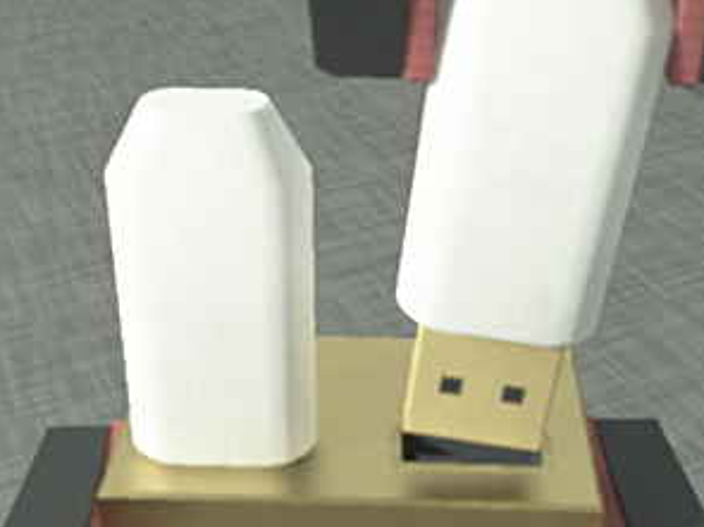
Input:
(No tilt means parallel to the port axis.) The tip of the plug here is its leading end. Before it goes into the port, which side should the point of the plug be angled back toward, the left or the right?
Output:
It should be angled back toward the right.
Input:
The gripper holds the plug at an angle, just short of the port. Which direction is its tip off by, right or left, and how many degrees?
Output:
Left, 7 degrees
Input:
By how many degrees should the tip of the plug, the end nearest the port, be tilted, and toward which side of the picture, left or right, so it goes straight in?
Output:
7° to the right
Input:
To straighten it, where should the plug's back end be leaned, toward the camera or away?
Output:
It should be leaned away from the camera.
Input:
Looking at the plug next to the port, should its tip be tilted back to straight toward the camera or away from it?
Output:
Its tip should be tilted back toward the camera.
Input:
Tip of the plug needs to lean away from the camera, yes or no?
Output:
No
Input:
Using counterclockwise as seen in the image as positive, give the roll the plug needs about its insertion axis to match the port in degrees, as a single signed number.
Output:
3
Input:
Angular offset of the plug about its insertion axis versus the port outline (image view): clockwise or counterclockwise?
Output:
clockwise
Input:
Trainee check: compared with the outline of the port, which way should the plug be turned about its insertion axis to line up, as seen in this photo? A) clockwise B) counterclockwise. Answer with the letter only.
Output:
B
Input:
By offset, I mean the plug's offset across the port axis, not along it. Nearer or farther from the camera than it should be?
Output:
nearer
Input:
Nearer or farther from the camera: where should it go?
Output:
farther
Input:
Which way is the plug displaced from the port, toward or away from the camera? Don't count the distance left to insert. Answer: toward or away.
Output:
toward
